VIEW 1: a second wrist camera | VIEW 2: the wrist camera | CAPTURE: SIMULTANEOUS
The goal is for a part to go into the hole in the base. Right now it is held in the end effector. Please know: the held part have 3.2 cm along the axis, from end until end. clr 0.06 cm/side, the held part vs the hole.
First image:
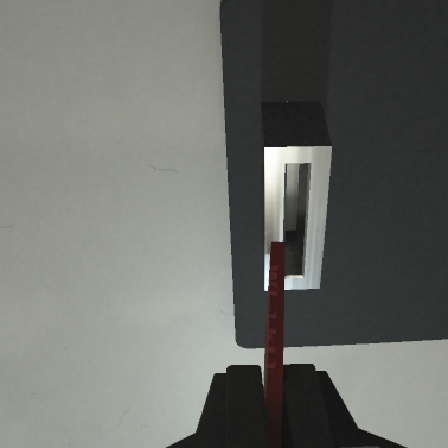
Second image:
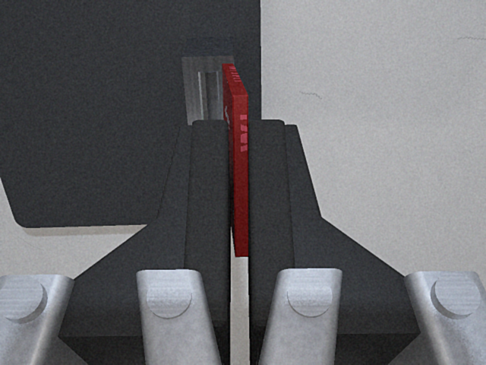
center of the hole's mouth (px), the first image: (295, 225)
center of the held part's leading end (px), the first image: (274, 283)
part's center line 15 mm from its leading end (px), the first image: (272, 366)
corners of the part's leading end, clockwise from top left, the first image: (271, 240), (285, 241), (277, 319), (265, 318)
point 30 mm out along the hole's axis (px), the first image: (313, 369)
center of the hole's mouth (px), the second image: (212, 128)
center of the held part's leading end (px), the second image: (228, 124)
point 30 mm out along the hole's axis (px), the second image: (204, 206)
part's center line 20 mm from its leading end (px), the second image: (235, 155)
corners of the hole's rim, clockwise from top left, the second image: (199, 73), (216, 72), (222, 177), (208, 178)
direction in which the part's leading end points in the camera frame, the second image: [-0.08, -0.36, 0.93]
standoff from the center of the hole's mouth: 8.8 mm
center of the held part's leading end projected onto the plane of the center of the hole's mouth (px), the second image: (229, 107)
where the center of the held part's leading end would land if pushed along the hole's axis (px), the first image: (271, 247)
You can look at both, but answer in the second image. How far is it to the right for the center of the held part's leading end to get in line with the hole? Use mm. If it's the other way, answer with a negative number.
-3.5
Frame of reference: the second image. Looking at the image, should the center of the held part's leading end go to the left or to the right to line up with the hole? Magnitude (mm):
3.5 mm left
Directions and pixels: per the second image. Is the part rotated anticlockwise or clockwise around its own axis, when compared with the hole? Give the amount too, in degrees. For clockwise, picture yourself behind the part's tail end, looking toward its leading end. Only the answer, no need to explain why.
2 degrees clockwise
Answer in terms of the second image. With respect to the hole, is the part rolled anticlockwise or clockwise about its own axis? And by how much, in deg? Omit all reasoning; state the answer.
2 degrees clockwise
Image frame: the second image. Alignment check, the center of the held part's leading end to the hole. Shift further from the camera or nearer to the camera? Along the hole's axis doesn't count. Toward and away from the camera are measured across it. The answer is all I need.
further
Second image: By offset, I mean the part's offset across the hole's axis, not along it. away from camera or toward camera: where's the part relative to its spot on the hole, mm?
toward camera, 5.4 mm
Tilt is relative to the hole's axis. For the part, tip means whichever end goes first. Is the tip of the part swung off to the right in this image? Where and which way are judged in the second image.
No.
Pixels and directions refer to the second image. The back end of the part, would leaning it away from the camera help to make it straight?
Yes
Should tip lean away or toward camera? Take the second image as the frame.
toward
